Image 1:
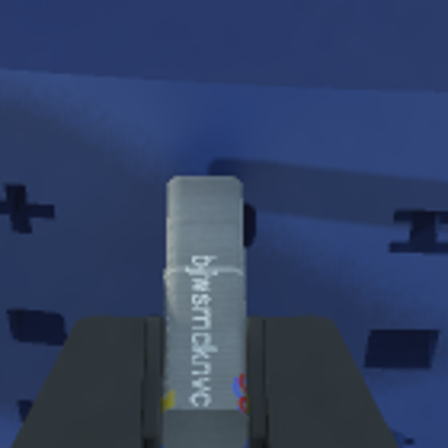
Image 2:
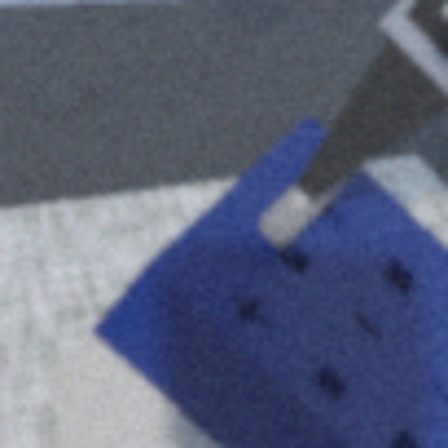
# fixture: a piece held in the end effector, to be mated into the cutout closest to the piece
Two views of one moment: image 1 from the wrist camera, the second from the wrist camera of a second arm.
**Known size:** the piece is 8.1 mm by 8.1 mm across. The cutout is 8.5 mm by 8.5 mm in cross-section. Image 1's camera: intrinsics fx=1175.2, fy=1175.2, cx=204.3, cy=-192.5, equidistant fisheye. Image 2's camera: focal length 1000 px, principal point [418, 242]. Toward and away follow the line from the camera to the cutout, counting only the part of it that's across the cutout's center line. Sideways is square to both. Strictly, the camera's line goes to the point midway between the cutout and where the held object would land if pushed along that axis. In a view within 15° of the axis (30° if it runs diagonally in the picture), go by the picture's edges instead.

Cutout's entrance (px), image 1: [219, 224]
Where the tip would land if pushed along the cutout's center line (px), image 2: [268, 238]

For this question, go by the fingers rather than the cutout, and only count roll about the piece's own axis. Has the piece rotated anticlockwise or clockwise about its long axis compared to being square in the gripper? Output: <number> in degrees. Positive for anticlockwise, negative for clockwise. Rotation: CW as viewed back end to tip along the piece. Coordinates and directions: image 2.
-1
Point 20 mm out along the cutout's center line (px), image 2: [342, 207]
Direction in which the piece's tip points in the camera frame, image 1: [0.00, -0.49, 0.87]
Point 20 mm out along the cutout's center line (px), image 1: [205, 360]
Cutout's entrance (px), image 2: [294, 257]
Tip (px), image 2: [275, 230]
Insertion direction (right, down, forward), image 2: [-0.62, 0.57, 0.54]
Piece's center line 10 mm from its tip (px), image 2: [300, 204]
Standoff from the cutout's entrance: 3.2 mm

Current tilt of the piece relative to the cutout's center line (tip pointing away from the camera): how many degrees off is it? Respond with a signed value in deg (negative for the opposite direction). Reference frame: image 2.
-5

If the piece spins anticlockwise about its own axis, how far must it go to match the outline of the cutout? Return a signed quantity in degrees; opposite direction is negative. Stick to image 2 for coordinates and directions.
1
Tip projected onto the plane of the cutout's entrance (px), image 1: [207, 179]
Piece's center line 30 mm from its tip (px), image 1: [204, 429]

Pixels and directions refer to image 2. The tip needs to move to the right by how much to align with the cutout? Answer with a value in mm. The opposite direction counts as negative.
7.7

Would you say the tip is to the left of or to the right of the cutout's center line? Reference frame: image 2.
Left
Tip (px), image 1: [204, 200]
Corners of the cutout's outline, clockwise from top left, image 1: [183, 198], [256, 202], [254, 249], [184, 245]

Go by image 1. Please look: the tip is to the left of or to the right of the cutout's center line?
Left
